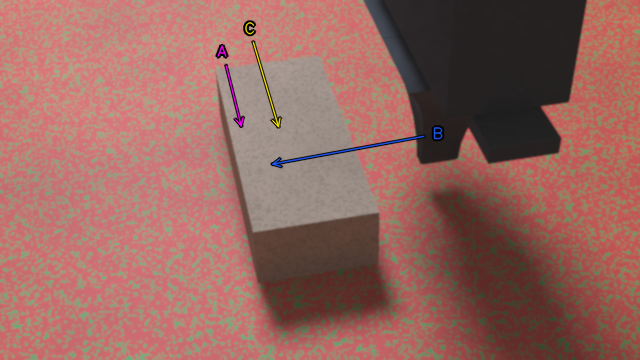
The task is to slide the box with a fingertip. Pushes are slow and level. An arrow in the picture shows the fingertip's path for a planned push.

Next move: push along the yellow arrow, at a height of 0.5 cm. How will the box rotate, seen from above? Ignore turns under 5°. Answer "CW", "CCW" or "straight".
straight
